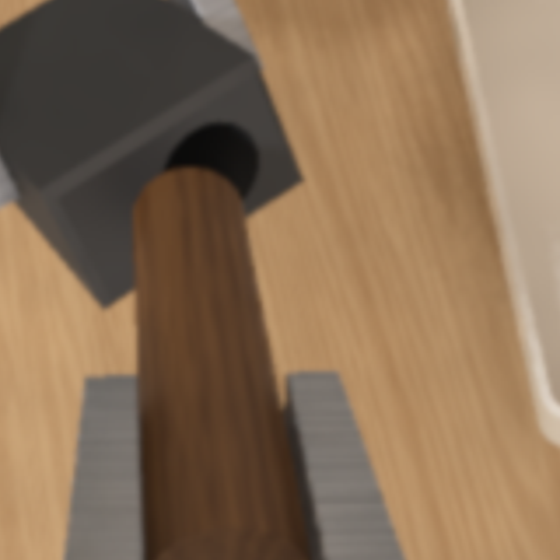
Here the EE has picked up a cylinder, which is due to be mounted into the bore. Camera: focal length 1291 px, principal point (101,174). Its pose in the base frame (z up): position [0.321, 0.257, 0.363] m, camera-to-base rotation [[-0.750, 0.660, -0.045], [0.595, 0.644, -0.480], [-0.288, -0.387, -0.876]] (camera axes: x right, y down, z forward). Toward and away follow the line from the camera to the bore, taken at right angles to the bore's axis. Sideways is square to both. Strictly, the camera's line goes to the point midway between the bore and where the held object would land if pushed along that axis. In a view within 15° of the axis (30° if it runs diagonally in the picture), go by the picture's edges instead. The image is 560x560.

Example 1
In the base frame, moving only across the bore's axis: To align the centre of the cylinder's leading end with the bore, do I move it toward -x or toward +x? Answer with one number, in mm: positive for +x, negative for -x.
-8.8

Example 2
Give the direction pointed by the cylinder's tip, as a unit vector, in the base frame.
[-0.34, -0.71, -0.62]

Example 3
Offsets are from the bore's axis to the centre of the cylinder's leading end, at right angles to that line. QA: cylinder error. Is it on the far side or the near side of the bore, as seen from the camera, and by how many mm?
Near side, 3.2 mm

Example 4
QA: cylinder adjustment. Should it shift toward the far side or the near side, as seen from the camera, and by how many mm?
Far side, 3.2 mm

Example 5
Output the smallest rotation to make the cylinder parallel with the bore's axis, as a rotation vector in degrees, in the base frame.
[-13, -9, 18]

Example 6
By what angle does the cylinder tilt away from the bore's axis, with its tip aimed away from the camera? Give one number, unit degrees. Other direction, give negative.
16

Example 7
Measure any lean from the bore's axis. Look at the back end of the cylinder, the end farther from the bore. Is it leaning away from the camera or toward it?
Toward it

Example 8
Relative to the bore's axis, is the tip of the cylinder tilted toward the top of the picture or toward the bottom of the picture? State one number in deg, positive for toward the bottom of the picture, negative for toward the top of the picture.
-18

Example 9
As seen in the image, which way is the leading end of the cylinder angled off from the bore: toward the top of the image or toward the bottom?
top
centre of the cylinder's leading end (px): (188,217)
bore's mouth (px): (211,172)
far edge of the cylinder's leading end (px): (223,254)
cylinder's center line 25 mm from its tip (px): (196,296)
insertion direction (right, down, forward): [-0.39, -0.39, 0.83]
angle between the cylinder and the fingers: 0°
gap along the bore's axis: 7.7 mm
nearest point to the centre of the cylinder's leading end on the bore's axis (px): (232,190)
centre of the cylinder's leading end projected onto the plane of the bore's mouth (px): (168,199)
